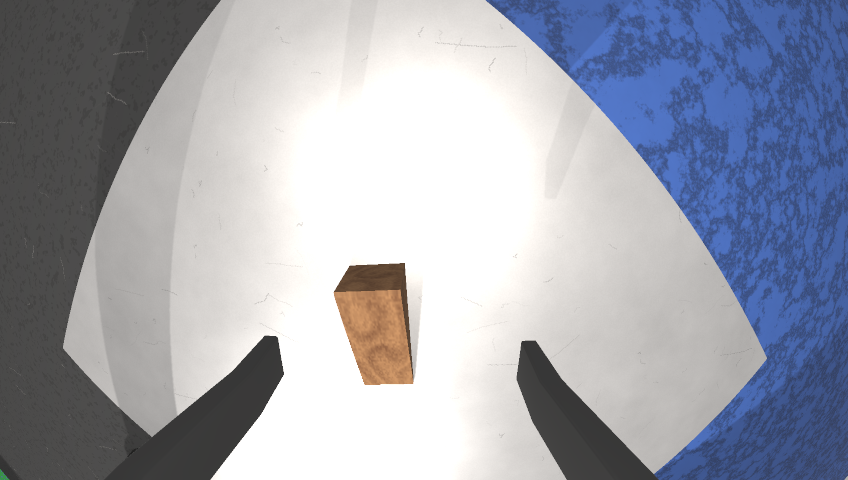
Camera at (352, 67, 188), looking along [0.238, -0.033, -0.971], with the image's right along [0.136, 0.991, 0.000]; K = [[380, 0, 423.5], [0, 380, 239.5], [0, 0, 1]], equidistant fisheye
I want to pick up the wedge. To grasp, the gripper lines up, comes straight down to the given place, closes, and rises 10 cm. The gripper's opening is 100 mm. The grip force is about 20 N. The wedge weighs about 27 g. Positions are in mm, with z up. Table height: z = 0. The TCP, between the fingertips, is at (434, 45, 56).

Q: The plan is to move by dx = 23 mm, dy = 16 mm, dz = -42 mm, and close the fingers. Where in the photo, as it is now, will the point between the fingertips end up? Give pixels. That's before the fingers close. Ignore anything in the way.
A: (440, 352)

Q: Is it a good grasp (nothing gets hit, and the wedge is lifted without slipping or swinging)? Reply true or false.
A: false

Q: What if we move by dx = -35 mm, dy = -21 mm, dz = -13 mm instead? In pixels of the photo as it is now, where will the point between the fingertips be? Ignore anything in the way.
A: (335, 279)
